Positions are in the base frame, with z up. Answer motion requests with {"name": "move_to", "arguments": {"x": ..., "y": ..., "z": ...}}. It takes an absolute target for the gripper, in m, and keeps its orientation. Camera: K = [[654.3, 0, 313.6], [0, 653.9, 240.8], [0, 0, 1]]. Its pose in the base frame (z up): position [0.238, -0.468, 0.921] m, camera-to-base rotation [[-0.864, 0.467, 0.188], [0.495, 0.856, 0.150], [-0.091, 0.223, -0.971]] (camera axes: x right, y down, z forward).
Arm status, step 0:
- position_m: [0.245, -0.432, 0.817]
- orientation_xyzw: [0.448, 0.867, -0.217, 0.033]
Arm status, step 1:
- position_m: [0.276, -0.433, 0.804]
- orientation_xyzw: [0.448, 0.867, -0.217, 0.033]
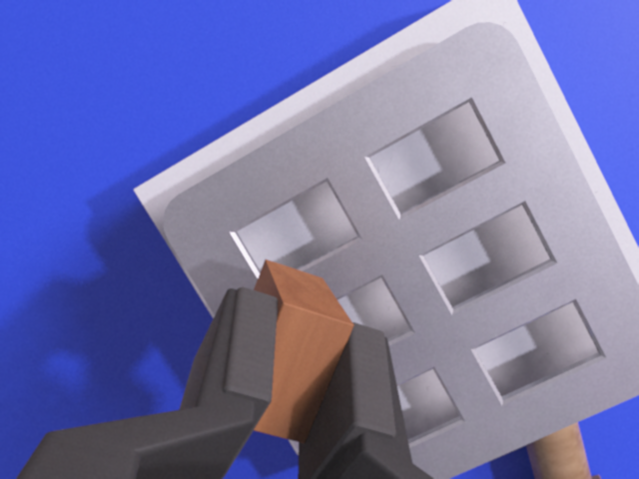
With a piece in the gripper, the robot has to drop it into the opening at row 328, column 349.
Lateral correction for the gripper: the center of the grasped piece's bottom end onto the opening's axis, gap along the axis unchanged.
{"name": "move_to", "arguments": {"x": 0.267, "y": -0.416, "z": 0.804}}

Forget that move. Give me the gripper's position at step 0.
[0.245, -0.432, 0.817]
